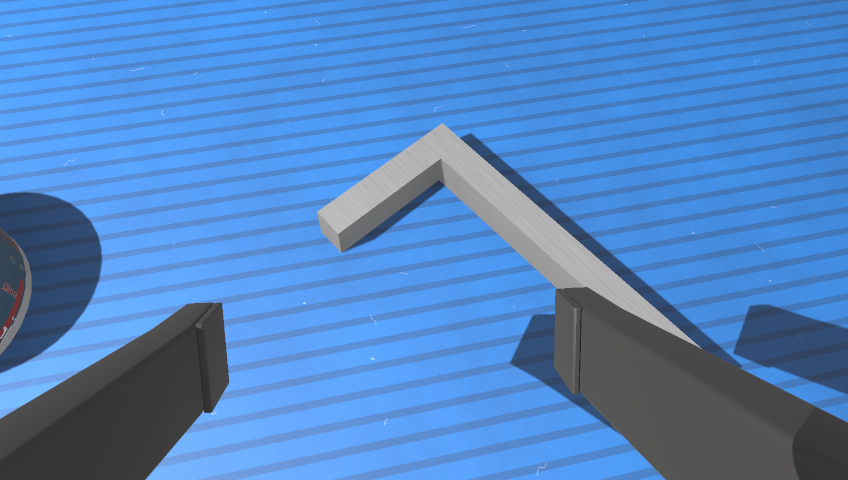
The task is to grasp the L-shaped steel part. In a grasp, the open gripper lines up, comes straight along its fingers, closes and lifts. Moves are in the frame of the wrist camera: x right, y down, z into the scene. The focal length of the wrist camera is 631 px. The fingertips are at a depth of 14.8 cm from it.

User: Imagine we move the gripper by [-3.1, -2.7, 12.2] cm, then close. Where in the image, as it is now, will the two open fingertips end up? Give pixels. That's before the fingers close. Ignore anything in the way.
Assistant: [243, 233] and [424, 226]

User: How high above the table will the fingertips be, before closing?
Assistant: 1.4 cm

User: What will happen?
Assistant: It slips out of the fingers as they lift.
